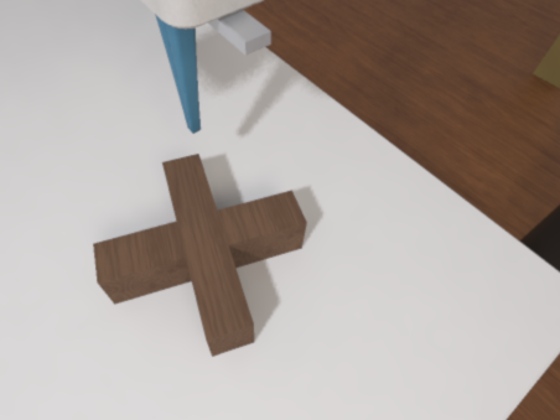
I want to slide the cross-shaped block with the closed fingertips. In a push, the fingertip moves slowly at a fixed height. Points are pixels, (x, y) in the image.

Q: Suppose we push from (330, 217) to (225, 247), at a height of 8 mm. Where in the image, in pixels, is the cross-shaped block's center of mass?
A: (204, 246)

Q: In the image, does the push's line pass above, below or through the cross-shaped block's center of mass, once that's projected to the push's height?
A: Through it

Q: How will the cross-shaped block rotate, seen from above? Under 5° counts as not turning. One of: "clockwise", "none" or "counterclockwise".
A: none
